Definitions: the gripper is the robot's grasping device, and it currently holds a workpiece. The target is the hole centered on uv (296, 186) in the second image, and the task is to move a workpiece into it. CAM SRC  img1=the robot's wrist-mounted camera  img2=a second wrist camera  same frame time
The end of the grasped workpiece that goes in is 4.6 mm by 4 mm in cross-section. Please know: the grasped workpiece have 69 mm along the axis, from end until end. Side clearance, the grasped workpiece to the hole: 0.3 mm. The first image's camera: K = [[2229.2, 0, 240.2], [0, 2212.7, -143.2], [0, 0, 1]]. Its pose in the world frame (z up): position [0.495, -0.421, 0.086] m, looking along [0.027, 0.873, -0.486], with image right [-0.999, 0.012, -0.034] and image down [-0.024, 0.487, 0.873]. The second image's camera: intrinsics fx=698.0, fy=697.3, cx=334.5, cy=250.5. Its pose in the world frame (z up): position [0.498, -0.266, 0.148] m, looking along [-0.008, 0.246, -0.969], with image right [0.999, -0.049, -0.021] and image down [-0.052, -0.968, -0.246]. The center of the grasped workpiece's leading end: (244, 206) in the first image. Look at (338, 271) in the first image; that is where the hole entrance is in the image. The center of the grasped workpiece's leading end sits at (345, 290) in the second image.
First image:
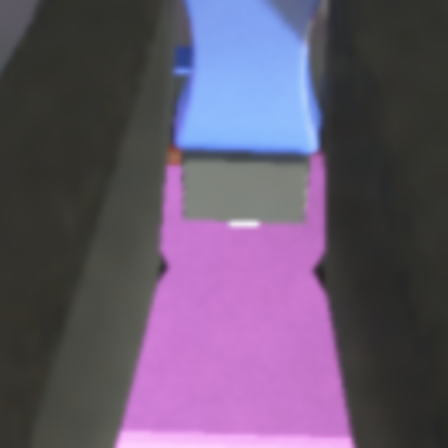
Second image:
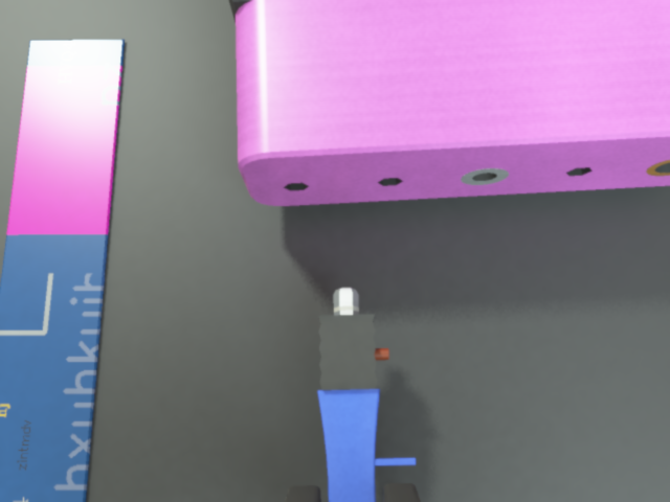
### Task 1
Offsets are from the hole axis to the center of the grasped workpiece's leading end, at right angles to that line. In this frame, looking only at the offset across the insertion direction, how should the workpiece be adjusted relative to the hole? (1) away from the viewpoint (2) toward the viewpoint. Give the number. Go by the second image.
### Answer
1
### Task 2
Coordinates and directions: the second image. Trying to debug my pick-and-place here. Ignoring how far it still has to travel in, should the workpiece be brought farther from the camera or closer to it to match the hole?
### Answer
Farther
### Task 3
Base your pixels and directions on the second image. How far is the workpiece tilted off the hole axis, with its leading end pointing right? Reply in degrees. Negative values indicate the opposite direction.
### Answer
1
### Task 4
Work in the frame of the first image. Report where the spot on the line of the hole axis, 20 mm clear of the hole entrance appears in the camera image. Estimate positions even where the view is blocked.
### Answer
(345, 196)
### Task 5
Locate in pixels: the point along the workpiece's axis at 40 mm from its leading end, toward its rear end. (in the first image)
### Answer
(251, 10)
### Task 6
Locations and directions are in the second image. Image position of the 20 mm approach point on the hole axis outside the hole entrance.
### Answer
(300, 287)
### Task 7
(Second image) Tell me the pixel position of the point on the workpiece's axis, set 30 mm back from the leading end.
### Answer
(350, 458)
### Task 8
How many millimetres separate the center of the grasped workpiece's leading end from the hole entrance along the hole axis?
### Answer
21.3 mm
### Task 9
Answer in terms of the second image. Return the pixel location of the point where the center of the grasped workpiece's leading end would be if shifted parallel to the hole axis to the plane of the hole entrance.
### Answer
(339, 181)
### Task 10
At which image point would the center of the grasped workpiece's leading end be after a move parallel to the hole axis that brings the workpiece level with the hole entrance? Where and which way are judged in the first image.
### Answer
(246, 285)
